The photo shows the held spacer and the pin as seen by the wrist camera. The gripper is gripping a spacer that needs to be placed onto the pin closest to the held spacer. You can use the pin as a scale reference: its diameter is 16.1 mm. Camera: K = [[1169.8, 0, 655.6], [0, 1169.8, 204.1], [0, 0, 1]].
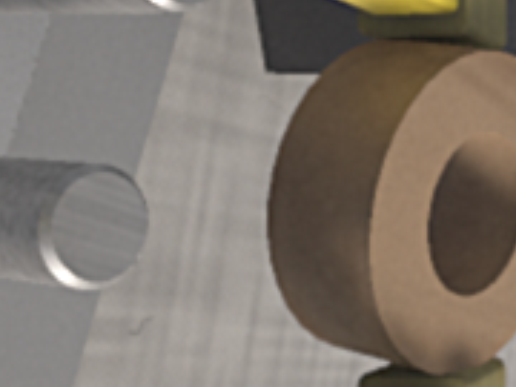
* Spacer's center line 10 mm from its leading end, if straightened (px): [456, 200]
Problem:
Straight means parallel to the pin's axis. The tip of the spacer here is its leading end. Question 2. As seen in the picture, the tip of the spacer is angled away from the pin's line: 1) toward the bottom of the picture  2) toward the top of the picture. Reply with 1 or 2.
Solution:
2
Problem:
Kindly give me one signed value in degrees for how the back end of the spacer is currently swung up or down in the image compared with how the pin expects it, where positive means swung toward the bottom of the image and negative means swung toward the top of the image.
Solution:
+5°
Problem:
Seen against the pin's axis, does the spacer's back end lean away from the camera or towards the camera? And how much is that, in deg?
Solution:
1° away
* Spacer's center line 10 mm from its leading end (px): [455, 209]
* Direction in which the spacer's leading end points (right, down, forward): [-0.88, -0.16, 0.44]
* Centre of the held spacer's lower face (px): [381, 195]
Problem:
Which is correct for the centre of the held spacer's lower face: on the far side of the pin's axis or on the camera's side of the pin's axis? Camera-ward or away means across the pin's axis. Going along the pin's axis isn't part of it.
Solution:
Camera's side
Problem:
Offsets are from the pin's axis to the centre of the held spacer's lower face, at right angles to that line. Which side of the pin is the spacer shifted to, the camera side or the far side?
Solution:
The camera side, 0.9 mm.
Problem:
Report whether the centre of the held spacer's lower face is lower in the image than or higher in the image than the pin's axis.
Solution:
Higher
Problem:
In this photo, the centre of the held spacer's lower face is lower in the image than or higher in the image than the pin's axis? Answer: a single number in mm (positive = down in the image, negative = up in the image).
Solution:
-6.8
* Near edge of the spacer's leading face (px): [267, 180]
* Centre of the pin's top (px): [101, 227]
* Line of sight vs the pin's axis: 38°
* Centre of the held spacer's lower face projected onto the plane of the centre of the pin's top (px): [101, 173]
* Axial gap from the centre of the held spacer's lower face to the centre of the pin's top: 45.0 mm
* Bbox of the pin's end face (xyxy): [51, 172, 147, 282]
